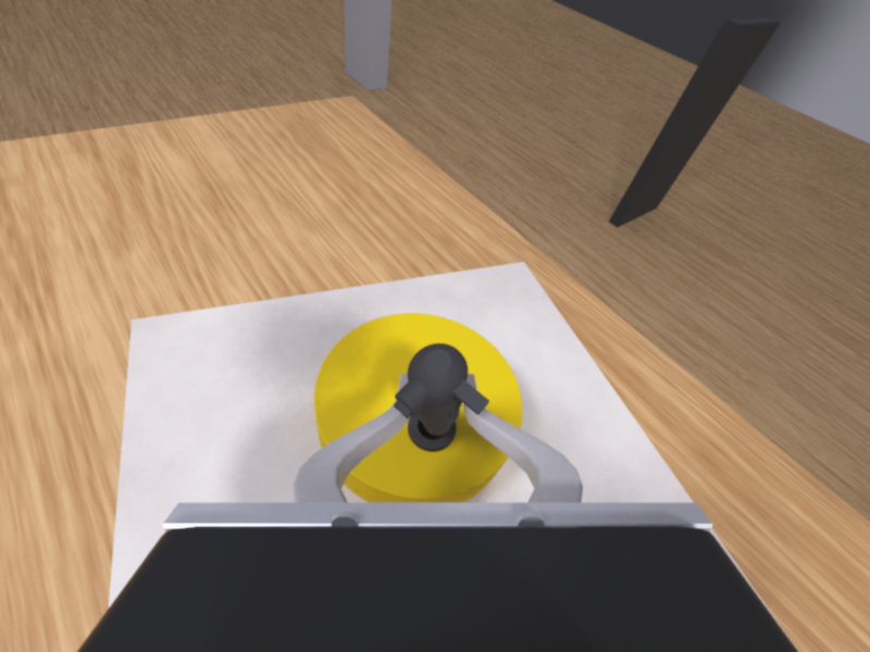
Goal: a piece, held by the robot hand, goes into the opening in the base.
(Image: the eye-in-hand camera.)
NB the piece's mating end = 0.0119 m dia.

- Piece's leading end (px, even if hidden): [437, 421]
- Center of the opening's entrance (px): [432, 425]
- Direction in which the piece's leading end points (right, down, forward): [0.00, 0.49, 0.87]
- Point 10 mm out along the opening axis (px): [436, 414]
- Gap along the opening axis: 6 mm
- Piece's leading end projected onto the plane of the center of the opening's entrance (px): [435, 427]

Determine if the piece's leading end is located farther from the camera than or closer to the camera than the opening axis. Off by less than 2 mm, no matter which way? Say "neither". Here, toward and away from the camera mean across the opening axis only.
neither

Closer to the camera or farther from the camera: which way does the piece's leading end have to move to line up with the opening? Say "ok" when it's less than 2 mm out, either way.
ok

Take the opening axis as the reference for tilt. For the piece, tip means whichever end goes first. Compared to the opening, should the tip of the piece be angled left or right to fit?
Left.

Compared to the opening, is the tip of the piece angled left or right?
Right.

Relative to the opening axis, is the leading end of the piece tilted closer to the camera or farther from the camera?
Farther

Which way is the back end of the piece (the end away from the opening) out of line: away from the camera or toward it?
Toward it
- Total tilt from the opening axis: 14°
